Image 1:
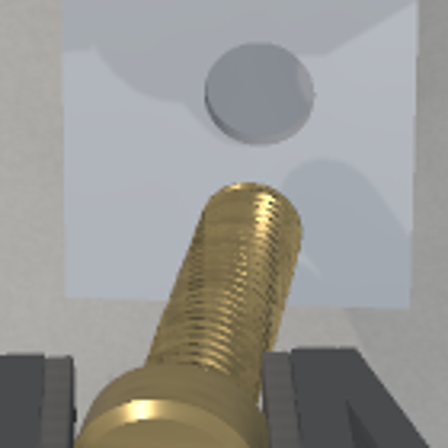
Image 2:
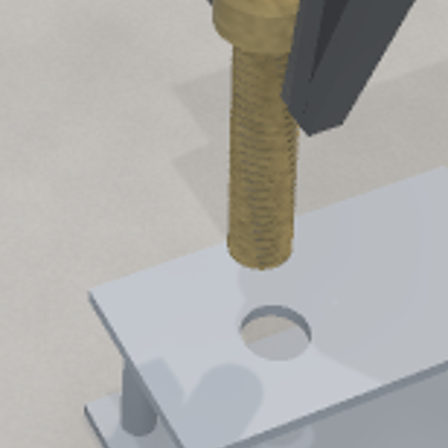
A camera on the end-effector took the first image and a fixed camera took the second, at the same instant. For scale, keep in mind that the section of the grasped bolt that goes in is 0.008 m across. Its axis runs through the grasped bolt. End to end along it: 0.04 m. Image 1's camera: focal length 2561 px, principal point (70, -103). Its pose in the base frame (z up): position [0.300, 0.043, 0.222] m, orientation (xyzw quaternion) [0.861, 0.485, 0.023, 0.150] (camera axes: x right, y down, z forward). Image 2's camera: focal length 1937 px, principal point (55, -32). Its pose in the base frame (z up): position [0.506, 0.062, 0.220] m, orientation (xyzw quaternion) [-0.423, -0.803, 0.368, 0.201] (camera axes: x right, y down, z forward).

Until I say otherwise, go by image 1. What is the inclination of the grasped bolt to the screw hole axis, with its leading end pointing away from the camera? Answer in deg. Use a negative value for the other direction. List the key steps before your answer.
Leading end at (251, 228)
30 mm back along its center line: (189, 418)
If it were straight, that would be at (233, 418)
The difference has a component of 5.7 px away from the camera
At about 14.11 px/mm, that's 5.7 / 14.11 = 0.4 mm
Its rear end leans asin(0.4 / 30) = 1° that way, so its leading end points toward the camera
Answer: -1
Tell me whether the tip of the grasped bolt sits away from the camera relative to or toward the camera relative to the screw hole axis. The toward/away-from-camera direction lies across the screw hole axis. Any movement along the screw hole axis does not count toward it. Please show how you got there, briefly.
Image 1: leading end at (251, 228), screw hole at (259, 94)
Image 2: leading end at (259, 248), screw hole at (275, 332)
Let g be the gap along the axis, d the offset away from image 1's camera, and s the offset to the right in image 1
s ≈ 0.4 mm
In image 1 it looks 10.1 mm out along the axis: 0.35 g + 0.94 d = 10.1
In image 2 it looks 9.5 mm out along the axis: 0.64 g - 0.39 d - 0.66 s = 9.5
Solving: g = 17.8 mm, d = 4.1 mm
Answer: away
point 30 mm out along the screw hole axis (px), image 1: (243, 246)
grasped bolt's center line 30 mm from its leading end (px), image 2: (267, 51)
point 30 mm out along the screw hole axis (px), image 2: (297, 167)
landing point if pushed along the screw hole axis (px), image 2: (248, 343)
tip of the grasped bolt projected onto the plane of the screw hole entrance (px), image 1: (260, 140)
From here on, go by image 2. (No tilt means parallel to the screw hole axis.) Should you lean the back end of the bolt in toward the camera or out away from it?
toward
